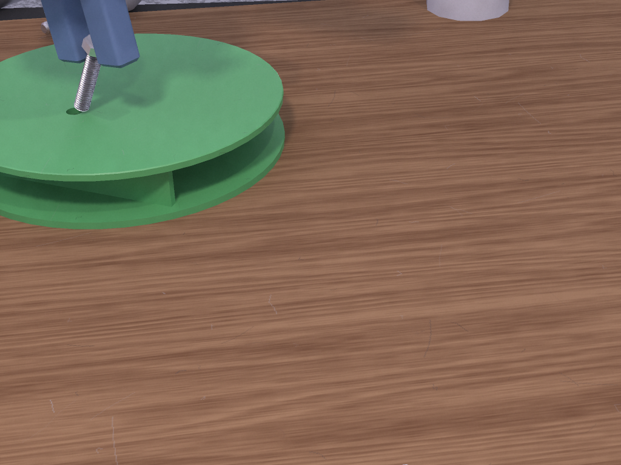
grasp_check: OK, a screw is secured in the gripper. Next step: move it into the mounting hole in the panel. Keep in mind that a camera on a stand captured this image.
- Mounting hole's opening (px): (74, 111)
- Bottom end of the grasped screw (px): (81, 106)
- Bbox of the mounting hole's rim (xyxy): [66, 107, 83, 114]
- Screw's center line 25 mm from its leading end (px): (94, 55)
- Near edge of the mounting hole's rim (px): (75, 114)
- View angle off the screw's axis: 51°
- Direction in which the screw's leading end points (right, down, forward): [-0.36, 0.67, 0.65]
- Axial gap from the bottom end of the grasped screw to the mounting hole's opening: 2 mm
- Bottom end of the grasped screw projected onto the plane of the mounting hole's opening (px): (82, 112)
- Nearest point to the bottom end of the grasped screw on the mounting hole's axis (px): (73, 106)
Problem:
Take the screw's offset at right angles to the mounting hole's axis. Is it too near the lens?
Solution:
Yes
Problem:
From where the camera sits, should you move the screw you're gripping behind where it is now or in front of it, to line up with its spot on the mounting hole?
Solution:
Behind
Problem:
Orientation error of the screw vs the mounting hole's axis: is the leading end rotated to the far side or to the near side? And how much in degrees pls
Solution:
Far side, 17°
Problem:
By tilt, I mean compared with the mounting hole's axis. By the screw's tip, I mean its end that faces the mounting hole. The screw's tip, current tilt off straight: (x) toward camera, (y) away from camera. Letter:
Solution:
y
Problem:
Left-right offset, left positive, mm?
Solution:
-3 mm
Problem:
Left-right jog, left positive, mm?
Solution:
3 mm
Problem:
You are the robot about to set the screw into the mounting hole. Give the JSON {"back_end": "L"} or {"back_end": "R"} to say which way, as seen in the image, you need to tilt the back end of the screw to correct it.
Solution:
{"back_end": "L"}
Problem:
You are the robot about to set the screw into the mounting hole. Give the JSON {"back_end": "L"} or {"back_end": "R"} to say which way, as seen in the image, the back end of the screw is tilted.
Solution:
{"back_end": "R"}
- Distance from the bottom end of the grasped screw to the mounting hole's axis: 3 mm
